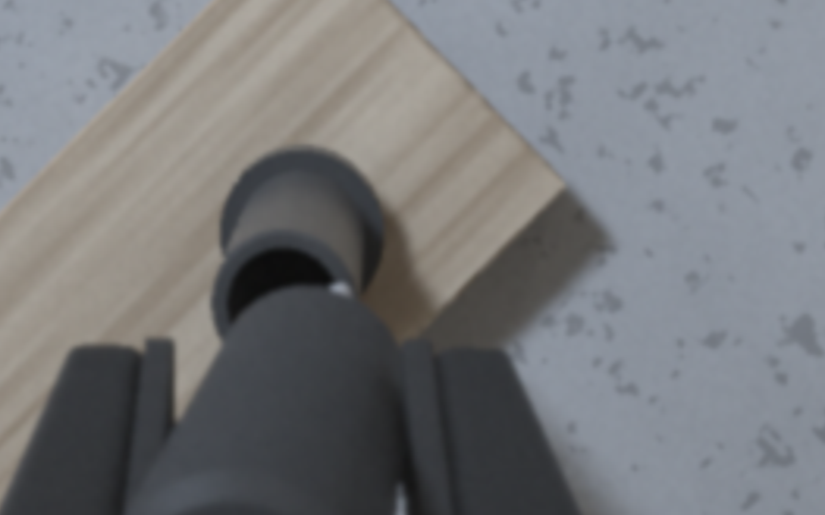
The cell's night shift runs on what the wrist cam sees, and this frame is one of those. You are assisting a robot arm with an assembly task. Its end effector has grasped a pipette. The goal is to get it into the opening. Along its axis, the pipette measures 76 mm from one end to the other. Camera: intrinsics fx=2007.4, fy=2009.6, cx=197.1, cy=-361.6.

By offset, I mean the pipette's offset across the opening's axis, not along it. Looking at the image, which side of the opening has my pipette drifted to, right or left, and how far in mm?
Right, 5 mm
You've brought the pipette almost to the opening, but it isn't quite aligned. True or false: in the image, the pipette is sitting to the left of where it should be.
False
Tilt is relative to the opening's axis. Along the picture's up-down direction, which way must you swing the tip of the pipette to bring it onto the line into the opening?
Upward
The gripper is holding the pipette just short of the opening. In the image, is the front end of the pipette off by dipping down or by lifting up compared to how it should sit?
down
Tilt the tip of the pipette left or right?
Left
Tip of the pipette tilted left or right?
Right
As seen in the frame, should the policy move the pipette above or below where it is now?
Below
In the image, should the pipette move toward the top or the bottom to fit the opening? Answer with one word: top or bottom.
bottom
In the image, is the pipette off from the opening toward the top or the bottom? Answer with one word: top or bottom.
top
